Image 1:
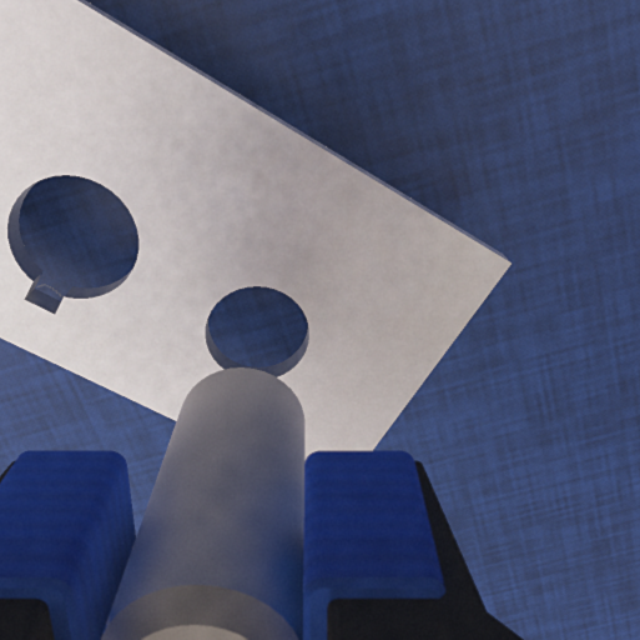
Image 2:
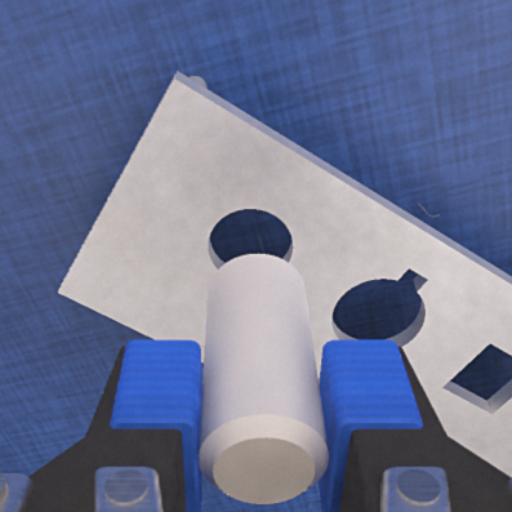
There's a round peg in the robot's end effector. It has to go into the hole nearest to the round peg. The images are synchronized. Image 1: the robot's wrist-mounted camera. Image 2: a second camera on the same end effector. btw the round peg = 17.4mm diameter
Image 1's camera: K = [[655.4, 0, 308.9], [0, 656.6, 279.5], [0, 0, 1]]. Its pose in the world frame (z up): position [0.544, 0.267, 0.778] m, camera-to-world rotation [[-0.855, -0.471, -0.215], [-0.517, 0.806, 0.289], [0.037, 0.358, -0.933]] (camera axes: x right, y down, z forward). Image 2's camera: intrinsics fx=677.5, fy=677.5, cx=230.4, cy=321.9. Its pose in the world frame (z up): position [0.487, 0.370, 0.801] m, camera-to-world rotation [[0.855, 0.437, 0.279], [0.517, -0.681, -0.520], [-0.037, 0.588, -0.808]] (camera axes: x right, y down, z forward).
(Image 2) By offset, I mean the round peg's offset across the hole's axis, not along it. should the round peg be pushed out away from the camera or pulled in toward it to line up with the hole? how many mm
pushed out away from the camera, 3.0 mm
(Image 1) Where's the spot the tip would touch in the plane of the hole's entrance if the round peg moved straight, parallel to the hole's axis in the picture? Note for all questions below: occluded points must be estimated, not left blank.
x=250, y=350
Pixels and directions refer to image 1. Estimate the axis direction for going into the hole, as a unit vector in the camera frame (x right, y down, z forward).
[-0.04, -0.36, 0.93]
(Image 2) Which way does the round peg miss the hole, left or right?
right
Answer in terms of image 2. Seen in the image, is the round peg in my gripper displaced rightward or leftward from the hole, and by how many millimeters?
Rightward, 1.3 mm
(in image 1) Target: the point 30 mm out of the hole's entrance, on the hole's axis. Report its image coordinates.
x=248, y=439
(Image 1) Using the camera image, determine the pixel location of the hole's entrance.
x=257, y=334
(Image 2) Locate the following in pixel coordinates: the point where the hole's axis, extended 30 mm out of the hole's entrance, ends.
x=248, y=335
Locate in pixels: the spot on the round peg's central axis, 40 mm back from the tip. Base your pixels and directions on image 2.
x=263, y=461
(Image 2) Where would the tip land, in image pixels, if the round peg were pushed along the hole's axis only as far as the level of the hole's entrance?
x=257, y=234
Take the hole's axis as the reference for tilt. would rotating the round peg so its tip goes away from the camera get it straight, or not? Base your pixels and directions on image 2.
yes
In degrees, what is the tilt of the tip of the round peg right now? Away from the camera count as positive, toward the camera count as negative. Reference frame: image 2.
-2°
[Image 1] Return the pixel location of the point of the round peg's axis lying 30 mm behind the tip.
x=216, y=577
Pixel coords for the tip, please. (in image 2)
x=256, y=288
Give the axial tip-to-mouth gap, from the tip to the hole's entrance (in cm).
2.02 cm
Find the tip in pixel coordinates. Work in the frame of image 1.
x=243, y=416
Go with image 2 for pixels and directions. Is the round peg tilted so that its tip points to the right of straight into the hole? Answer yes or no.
no
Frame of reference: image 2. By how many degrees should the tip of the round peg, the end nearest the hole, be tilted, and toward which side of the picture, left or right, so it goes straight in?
2° to the right
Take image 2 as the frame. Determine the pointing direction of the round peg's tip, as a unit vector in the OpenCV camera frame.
[0.01, -0.61, 0.79]
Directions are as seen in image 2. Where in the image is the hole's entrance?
x=250, y=247
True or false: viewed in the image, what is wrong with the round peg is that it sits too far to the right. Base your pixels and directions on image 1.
False
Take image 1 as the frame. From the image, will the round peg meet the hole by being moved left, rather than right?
No
